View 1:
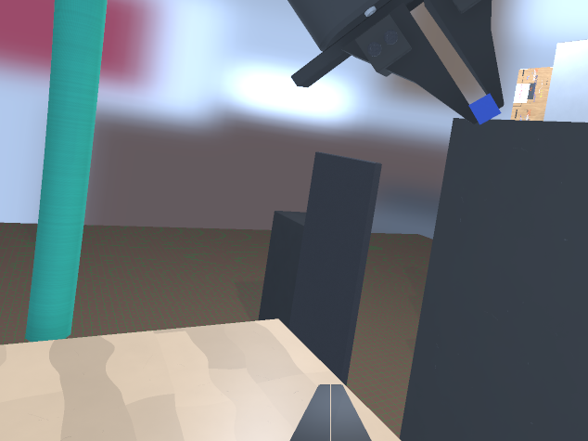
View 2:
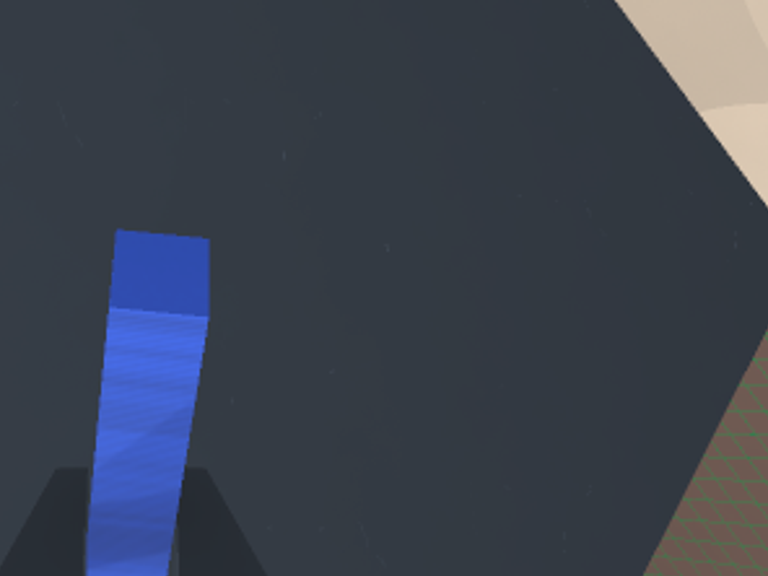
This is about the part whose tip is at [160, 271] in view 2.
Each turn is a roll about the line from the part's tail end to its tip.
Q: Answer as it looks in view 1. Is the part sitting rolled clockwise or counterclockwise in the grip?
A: Clockwise
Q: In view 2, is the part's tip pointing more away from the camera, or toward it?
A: Toward
